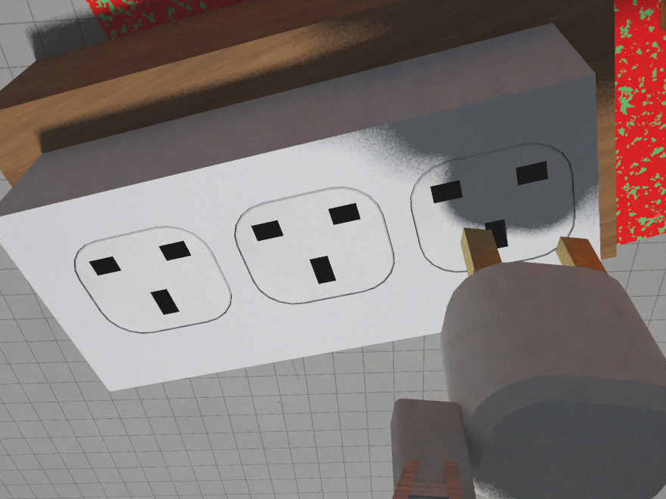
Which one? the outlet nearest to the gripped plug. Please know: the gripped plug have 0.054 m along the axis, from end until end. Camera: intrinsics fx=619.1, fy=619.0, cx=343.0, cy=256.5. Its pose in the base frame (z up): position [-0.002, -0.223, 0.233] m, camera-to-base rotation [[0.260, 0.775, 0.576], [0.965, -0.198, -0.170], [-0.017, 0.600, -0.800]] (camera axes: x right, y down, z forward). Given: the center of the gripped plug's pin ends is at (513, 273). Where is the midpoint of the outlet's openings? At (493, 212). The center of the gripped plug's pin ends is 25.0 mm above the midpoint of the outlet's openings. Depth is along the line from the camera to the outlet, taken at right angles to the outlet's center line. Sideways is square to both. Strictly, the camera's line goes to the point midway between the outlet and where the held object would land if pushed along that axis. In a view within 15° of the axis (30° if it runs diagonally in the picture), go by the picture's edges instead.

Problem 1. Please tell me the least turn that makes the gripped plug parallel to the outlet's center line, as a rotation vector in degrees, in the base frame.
[0, 4, 0]

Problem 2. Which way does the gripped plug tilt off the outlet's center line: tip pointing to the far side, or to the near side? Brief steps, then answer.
If it were straight, the gripped plug would be seen about 41° from end-on
It's seen about 37° from end-on
Its tail end leans 41 - 37 = 4° to the near side, so its tip points to the far side
Final answer: Far side

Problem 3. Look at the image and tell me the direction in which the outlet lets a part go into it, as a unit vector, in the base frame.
[0.00, 0.00, -1.00]

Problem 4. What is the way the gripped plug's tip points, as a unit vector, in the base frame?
[0.06, 0.00, -1.00]

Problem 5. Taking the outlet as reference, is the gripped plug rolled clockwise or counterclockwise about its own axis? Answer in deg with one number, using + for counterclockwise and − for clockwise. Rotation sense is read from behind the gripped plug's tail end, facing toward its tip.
-20

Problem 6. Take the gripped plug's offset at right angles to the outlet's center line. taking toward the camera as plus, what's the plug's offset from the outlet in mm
-1.0 mm

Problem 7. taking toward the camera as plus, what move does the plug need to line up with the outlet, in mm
+1.0 mm

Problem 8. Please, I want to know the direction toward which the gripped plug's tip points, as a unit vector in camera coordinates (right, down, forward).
[0.03, -0.55, 0.83]

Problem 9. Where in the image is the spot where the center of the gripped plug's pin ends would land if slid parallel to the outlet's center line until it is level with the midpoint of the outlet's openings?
(494, 215)
